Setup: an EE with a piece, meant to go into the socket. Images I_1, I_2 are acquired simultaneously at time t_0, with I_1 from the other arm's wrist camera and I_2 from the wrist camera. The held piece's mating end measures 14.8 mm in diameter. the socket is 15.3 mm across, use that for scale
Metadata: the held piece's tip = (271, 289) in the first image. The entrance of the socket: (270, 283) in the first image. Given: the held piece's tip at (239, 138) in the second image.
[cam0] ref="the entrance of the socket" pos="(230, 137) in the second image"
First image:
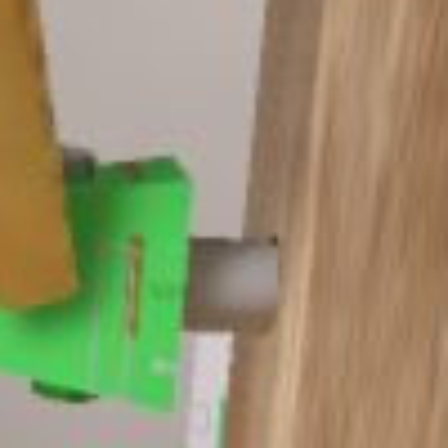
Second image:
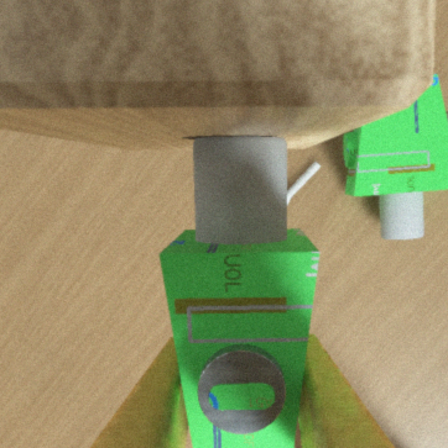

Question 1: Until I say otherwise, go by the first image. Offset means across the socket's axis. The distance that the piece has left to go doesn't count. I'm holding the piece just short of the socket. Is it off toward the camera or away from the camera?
It's off toward the camera.

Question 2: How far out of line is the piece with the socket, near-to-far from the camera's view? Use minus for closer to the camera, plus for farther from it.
-1.3 mm

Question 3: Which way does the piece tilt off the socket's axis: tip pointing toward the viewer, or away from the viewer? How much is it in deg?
0.0°

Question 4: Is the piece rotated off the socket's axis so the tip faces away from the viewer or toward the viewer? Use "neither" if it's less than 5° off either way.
neither
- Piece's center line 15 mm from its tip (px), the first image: (177, 283)
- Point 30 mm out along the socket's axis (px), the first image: (82, 271)
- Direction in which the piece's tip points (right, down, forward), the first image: [0.98, 0.01, 0.22]
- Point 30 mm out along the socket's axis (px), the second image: (233, 324)
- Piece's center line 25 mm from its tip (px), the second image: (242, 294)
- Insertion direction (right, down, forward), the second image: [-0.01, -0.98, -0.19]
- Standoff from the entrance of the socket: 0.1 mm
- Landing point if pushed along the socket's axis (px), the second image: (239, 137)
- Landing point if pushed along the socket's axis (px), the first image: (272, 289)
